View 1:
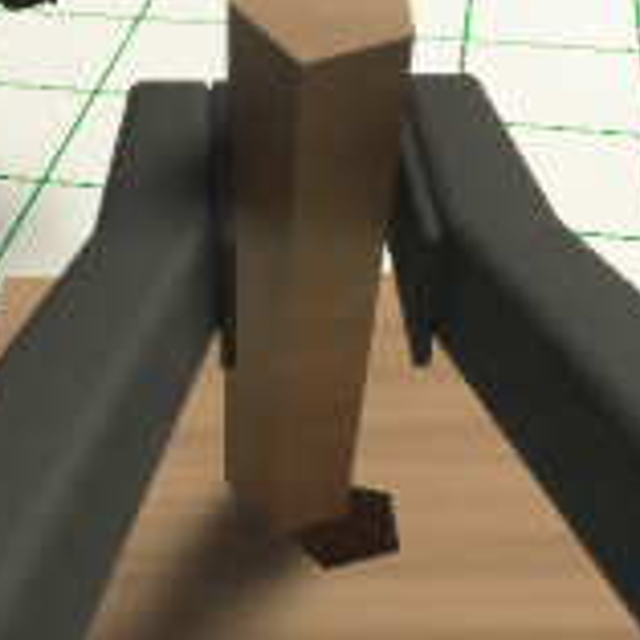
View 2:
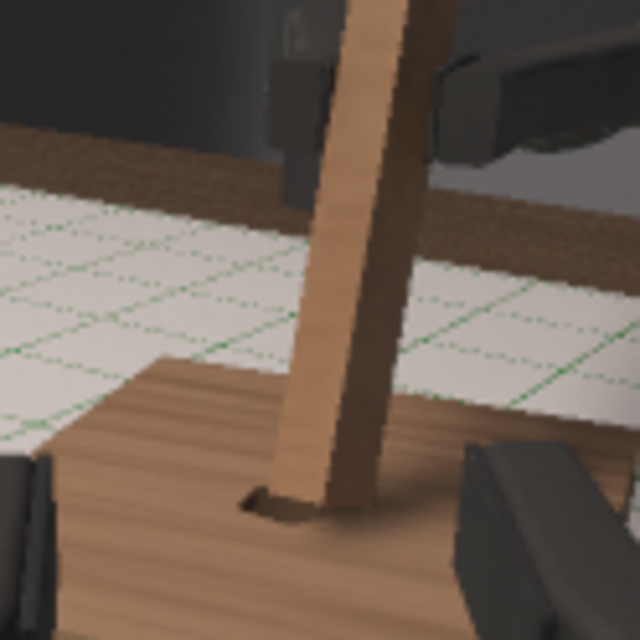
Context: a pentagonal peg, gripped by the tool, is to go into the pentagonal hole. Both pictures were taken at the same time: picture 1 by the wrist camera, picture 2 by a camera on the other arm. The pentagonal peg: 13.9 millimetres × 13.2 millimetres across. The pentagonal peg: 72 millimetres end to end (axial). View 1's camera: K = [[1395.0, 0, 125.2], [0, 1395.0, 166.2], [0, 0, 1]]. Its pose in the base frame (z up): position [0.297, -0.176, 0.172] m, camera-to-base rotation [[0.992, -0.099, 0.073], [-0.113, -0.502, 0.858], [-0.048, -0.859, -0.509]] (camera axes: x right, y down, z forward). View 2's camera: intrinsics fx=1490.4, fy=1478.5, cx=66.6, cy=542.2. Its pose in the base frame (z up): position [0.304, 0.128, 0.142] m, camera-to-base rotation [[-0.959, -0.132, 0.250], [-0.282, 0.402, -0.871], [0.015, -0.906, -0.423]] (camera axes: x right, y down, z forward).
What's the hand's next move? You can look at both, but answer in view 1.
Swing the pentagonal peg's top 2 degrees to the left and 18 degrees away from the viewer, pivoting on its tip. Move the pentagonal peg 6 mm to the right and 3 mm toward the viewer. Then guide it straight in.
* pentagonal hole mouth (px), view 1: (340, 522)
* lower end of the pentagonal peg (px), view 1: (289, 478)
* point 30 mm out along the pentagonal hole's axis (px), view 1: (349, 301)
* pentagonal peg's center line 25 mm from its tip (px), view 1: (299, 354)
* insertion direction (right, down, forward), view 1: [0.05, 0.86, 0.51]
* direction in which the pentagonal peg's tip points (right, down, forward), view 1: [0.05, 0.66, 0.75]
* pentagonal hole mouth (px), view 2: (286, 504)
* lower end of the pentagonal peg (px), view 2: (318, 499)
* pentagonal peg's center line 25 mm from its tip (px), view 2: (349, 317)
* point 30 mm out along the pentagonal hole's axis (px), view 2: (304, 298)
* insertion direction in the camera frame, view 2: [-0.01, 0.91, 0.42]
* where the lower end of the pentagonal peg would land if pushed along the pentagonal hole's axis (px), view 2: (316, 520)
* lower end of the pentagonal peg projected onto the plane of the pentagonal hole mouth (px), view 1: (289, 500)
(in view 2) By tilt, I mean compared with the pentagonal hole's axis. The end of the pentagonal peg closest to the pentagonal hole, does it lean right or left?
It leans left.
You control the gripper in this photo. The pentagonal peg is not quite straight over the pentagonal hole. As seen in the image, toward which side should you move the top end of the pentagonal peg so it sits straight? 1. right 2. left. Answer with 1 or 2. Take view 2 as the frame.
2
